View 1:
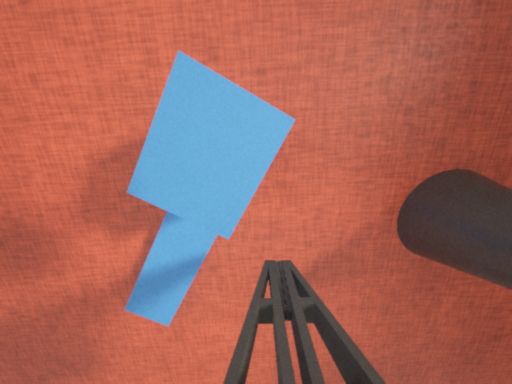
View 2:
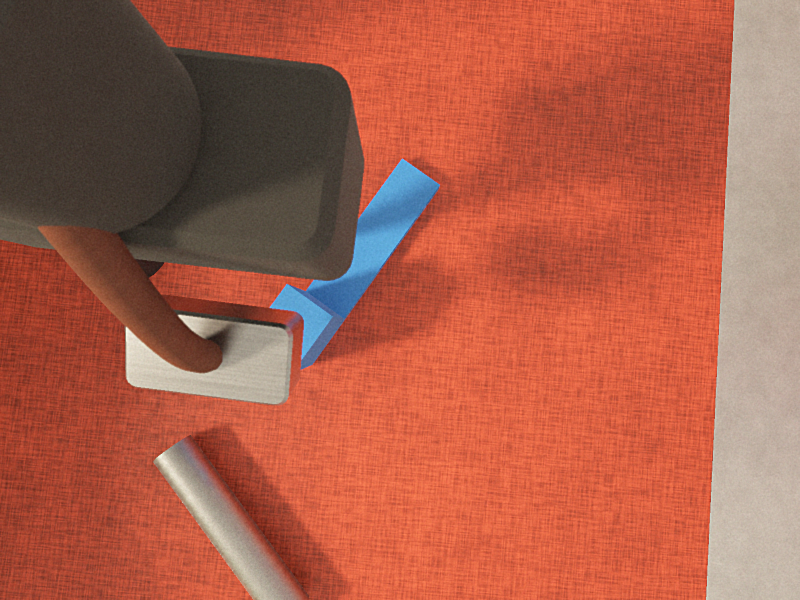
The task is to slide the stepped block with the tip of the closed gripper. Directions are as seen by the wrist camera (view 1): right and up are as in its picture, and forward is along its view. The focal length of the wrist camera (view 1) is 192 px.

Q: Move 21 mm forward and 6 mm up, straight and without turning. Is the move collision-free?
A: Yes.

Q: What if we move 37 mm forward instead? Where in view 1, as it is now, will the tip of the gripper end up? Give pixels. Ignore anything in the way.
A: [271, 242]

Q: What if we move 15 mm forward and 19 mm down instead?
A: [274, 288]

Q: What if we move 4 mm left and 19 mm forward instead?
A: [267, 251]
